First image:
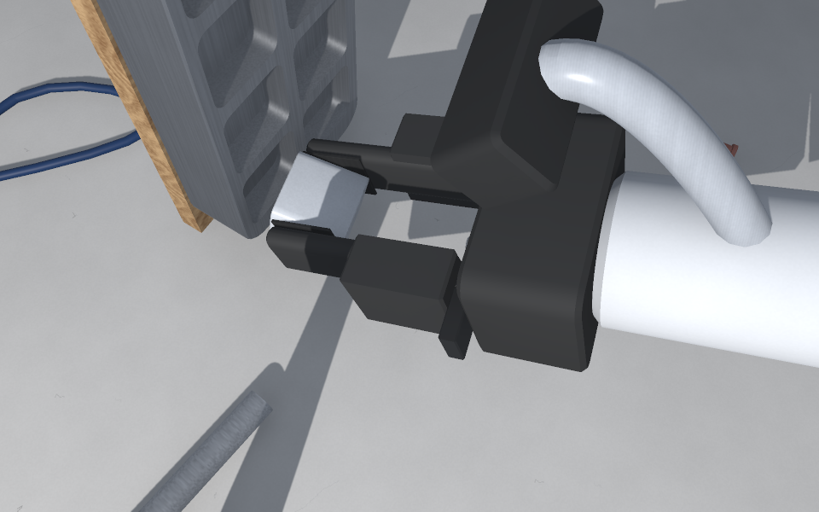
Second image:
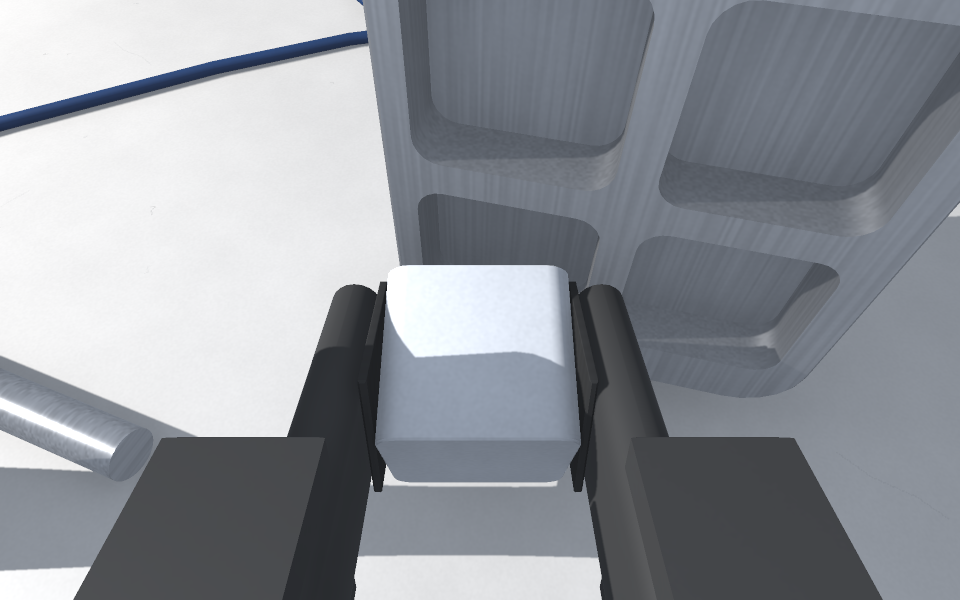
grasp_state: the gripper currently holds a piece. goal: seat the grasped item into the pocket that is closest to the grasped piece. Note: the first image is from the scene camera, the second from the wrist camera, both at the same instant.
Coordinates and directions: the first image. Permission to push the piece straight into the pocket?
Not yet. Swing the piece's back end 9 degrees toward the bottom of the picture and 14 degrees nearer to the camera, pivoting on its leading end. Move the piece 4.0 mm toward the top of the picture and 2.0 mm nearer to the camera. Then push it straight in.
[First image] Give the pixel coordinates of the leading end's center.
(284, 197)
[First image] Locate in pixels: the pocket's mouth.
(272, 178)
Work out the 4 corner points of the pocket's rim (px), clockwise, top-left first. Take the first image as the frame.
(292, 126), (299, 170), (253, 227), (241, 187)
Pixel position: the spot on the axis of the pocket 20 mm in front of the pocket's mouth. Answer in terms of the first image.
(316, 203)
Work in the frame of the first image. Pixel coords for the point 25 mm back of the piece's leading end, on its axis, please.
(345, 220)
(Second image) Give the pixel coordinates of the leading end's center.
(478, 306)
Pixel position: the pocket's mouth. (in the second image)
(503, 268)
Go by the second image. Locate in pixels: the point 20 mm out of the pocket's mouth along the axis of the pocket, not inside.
(476, 360)
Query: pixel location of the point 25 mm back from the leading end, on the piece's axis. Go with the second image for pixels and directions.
(478, 446)
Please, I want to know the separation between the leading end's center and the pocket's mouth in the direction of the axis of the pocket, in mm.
7.0 mm
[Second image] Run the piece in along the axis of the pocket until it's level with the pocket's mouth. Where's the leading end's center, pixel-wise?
(487, 276)
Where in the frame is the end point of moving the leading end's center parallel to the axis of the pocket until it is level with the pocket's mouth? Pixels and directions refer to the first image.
(269, 188)
